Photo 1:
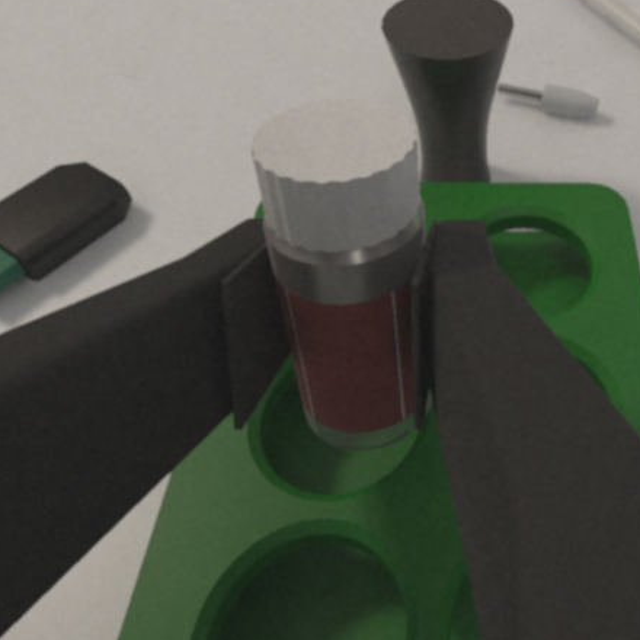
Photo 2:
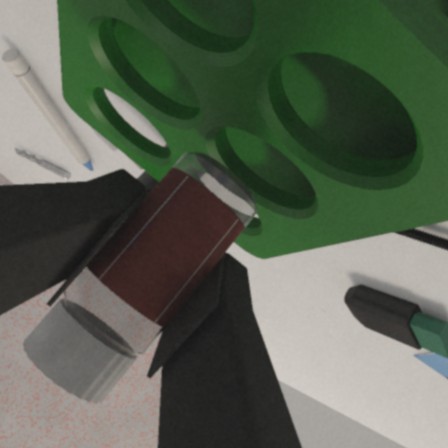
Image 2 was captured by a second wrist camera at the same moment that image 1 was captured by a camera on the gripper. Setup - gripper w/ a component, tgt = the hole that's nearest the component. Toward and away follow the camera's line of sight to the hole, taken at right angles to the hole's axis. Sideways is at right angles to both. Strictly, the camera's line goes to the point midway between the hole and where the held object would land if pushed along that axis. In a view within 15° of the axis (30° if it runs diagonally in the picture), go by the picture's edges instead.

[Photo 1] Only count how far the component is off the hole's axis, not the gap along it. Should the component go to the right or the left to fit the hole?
It should go to the left.
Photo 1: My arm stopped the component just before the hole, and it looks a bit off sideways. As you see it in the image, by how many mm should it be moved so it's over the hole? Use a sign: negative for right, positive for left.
+6.0 mm
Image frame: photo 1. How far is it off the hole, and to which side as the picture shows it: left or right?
6.0 mm to the right
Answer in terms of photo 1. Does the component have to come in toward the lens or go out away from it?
out
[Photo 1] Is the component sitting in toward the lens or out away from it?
in
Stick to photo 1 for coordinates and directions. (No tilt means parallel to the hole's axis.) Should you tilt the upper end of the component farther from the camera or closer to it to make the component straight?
closer
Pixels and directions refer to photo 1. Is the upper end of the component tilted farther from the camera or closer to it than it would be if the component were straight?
farther
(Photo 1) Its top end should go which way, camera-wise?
Toward the camera.
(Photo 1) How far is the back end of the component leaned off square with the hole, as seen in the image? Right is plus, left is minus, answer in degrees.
4°
